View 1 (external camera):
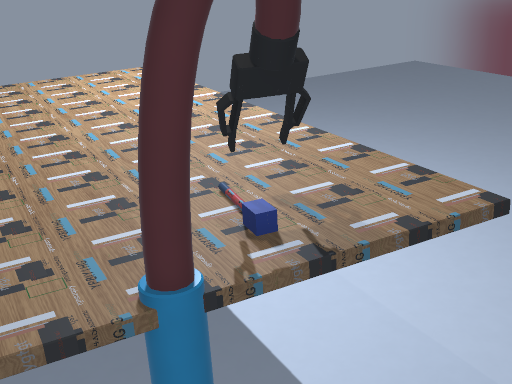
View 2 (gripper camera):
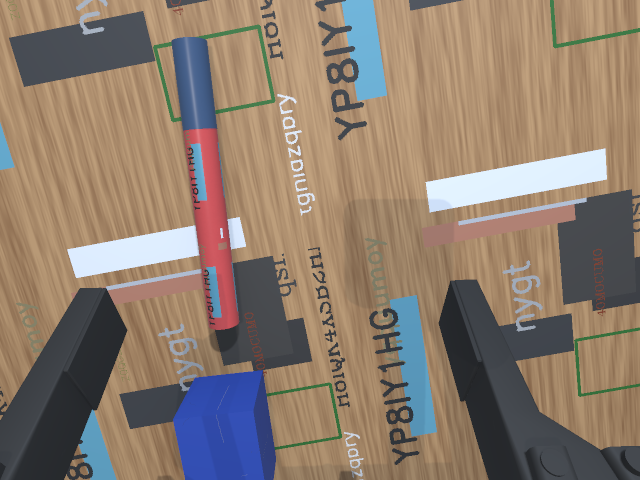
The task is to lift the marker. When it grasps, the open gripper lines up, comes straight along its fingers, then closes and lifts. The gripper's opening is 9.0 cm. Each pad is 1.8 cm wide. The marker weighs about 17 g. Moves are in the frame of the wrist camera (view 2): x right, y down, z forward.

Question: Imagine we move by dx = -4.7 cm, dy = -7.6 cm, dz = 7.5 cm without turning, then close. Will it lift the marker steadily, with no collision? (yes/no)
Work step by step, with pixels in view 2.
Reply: Open fingertips: (92, 113) and (292, 109)
Their height above the table: 2.1 cm
Way in: clear.
Between the pads: nothing. They close 0.1 cm short of it.
Answer: no

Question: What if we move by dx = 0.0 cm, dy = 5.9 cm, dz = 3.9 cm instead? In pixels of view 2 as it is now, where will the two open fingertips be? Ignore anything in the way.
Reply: (167, 454) and (413, 448)

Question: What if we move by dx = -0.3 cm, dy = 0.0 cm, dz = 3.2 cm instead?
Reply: (153, 294) and (409, 289)
